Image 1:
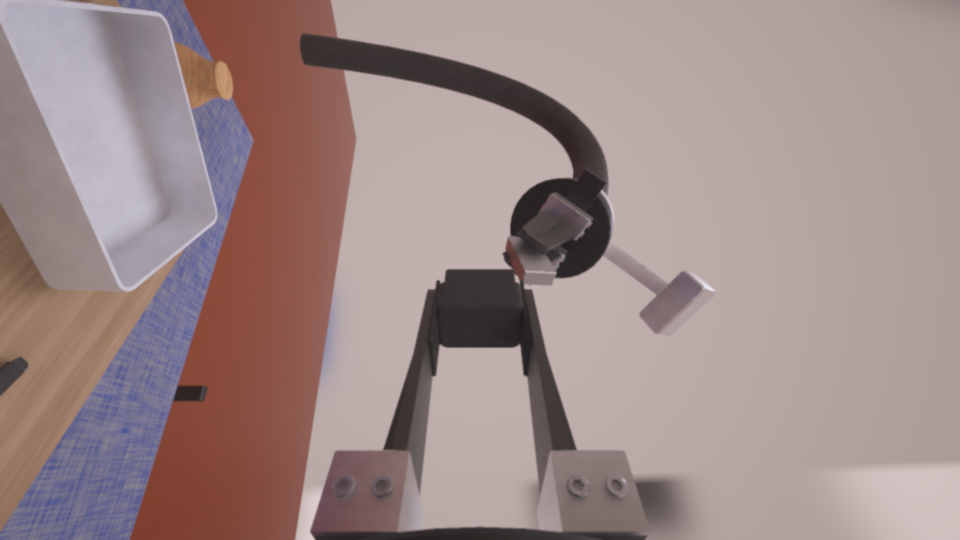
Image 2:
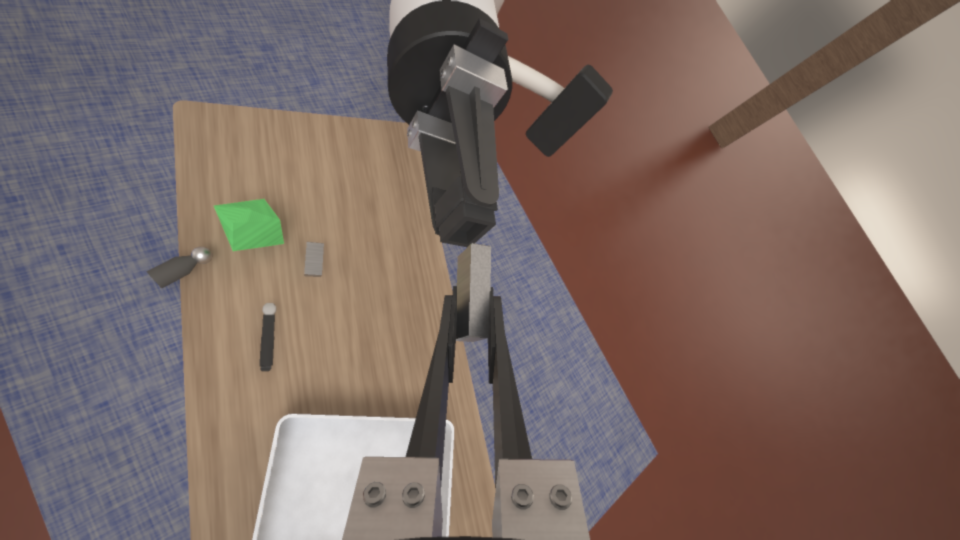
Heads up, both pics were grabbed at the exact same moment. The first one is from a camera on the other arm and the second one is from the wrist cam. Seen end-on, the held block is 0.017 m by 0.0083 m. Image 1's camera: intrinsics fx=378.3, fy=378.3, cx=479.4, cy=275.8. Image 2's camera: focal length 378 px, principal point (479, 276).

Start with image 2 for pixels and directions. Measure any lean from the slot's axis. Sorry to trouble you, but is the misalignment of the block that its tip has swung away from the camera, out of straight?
No
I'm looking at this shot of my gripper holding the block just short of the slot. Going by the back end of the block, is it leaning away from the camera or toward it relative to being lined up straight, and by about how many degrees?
Away from the camera, 7°
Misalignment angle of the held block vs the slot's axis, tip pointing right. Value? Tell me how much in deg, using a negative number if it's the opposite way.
7
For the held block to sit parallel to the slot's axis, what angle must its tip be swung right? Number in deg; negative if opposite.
-7
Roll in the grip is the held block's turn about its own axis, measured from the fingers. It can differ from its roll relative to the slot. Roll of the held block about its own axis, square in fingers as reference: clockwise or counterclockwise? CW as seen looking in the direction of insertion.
clockwise
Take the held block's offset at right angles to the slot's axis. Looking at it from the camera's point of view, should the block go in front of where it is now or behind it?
behind
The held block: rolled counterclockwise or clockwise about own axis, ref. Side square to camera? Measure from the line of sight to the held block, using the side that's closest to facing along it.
clockwise
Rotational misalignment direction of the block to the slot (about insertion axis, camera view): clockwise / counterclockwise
counterclockwise
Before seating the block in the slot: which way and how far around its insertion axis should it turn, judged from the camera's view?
clockwise 11°
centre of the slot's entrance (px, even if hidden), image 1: (479, 287)
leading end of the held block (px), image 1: (539, 278)
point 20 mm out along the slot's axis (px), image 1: (479, 260)
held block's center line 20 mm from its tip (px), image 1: (528, 258)
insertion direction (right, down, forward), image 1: [0.00, 0.61, -0.79]
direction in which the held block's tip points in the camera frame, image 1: [0.18, 0.57, -0.81]
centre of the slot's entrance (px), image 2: (467, 233)
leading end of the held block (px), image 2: (473, 250)
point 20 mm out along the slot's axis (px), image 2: (471, 267)
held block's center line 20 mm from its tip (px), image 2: (472, 297)
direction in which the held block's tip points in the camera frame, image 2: [0.02, -0.96, 0.27]
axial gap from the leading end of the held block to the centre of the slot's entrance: 28.1 mm
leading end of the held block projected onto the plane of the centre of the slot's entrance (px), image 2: (467, 194)
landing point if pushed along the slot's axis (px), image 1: (546, 317)
